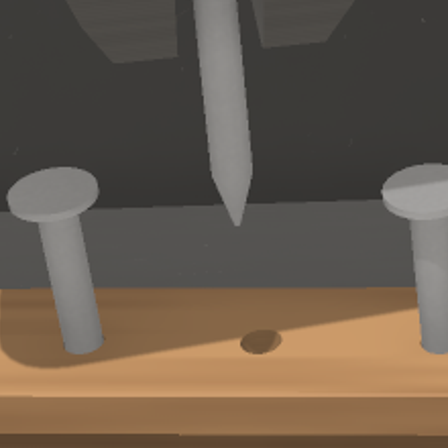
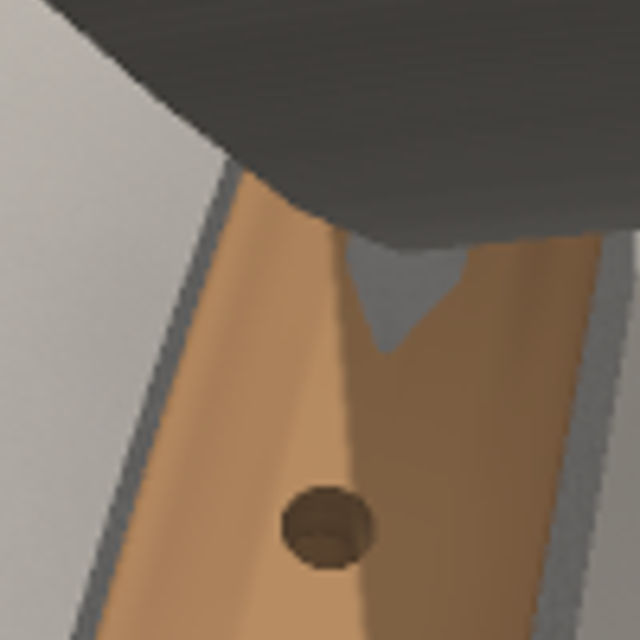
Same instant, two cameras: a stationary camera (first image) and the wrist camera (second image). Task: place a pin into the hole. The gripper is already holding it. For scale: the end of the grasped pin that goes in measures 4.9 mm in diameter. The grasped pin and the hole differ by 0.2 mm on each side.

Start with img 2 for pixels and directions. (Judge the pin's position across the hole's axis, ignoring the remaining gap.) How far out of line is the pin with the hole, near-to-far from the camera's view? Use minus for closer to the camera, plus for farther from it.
+1 mm
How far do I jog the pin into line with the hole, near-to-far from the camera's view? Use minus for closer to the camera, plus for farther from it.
-1 mm
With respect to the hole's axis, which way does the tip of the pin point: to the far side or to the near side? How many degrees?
2° to the far side
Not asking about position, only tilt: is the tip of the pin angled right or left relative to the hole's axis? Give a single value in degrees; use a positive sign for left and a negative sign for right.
1
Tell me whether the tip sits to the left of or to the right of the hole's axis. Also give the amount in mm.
1 mm right
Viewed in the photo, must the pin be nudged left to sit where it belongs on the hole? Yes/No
Yes
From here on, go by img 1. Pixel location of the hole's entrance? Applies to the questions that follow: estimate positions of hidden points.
[261, 341]
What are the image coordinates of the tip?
[237, 224]
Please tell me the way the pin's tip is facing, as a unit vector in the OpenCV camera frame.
[0.02, 0.84, 0.54]
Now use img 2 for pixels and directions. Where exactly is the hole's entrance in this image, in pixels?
[328, 527]
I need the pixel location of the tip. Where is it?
[384, 346]
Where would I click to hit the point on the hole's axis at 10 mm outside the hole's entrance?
[343, 434]
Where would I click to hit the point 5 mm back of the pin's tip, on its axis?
[398, 287]
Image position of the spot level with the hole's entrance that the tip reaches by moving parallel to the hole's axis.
[351, 515]
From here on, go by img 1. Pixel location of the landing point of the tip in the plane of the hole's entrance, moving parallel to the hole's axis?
[254, 336]
